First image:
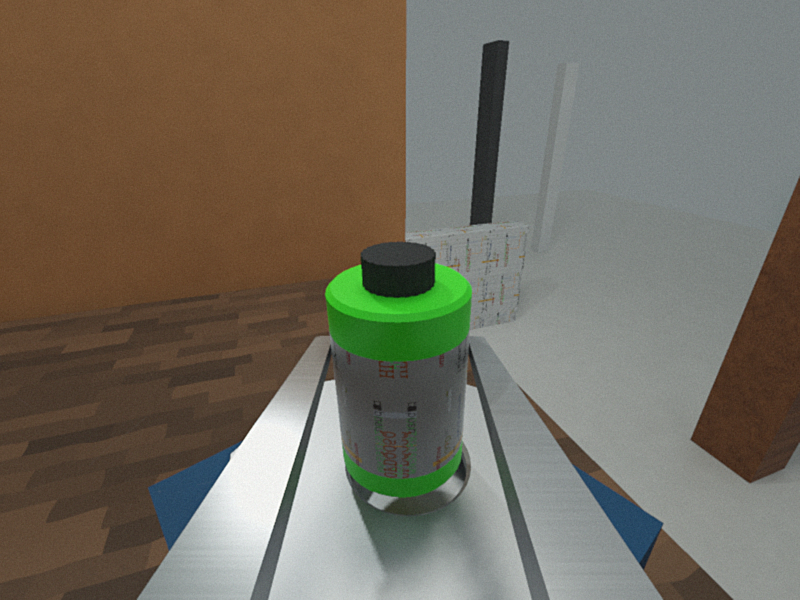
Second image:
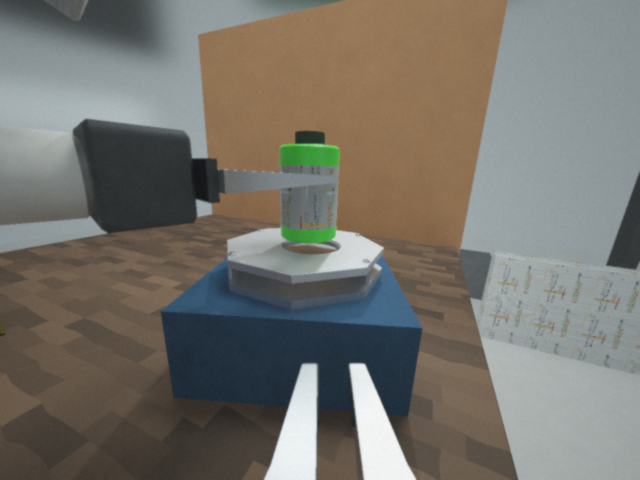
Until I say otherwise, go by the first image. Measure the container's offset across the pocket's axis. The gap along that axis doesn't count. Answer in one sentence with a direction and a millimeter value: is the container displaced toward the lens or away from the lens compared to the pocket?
It is displaced 2 mm toward the lens.

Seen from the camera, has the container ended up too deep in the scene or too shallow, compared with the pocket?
Too shallow

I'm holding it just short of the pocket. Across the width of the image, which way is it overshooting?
To the left.

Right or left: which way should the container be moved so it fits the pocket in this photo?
right

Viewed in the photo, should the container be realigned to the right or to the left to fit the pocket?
Right
